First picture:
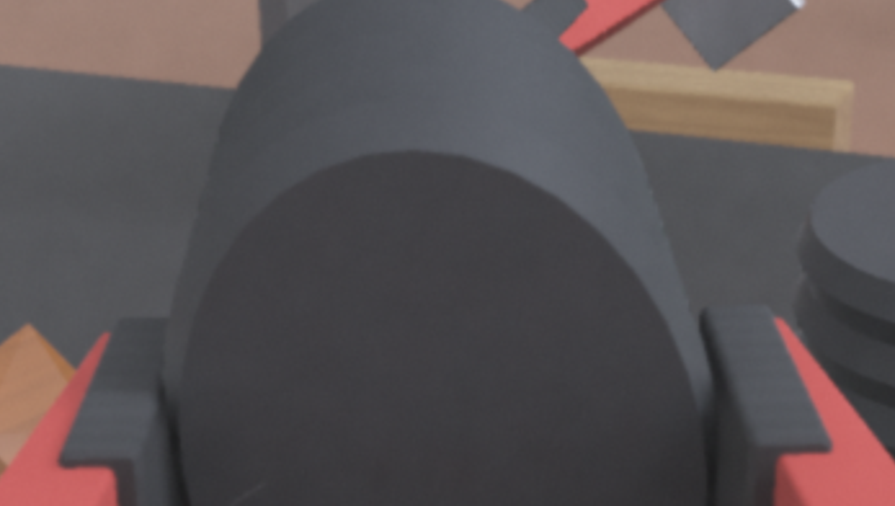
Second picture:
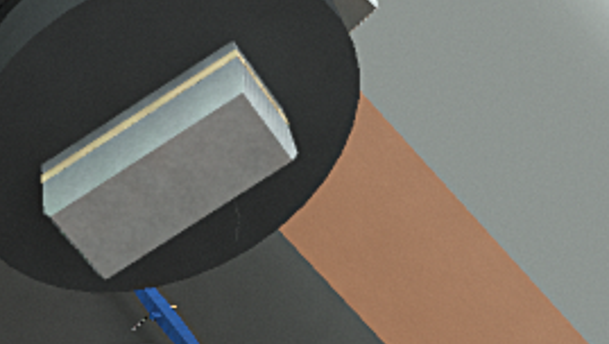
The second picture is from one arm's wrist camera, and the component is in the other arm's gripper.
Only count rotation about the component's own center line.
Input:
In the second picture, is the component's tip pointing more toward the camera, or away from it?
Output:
toward
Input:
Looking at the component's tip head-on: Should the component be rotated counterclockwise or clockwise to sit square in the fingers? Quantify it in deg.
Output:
counterclockwise, 11 degrees
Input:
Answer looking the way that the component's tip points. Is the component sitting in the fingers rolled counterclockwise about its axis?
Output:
yes
